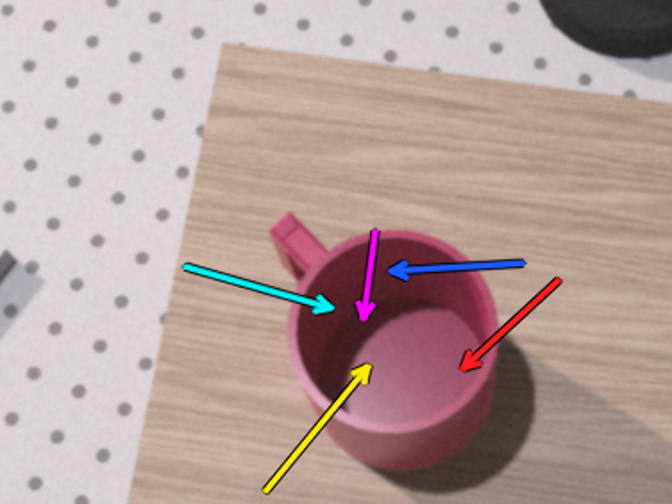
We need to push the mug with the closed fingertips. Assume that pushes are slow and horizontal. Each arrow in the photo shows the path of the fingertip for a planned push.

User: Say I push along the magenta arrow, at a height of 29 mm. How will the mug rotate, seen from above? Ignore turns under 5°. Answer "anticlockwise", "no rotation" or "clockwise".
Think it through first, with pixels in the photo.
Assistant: The push goes from [375, 231] to [363, 317].
In the photo, it goes mostly down.
The center of mass is at [389, 350].
The push's line passes left of the center of mass.
Pushing down, left of the center of mass, turns it counterclockwise.
Answer: anticlockwise
